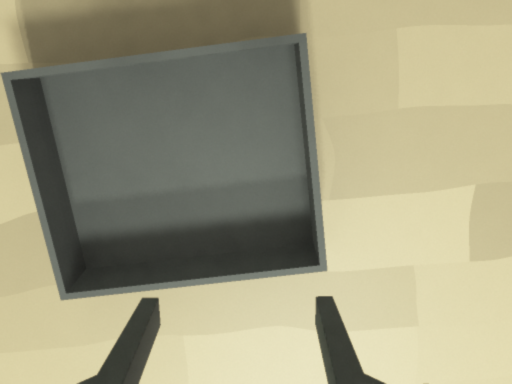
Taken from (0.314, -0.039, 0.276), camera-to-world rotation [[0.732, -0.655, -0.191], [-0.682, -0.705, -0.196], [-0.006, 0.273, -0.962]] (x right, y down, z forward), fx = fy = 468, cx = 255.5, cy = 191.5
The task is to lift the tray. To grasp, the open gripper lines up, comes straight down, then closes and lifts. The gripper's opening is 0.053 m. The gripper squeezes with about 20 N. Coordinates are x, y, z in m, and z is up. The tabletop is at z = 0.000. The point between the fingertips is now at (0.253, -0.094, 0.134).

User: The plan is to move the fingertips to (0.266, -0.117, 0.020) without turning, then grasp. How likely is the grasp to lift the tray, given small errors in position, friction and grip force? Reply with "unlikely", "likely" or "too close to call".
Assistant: likely
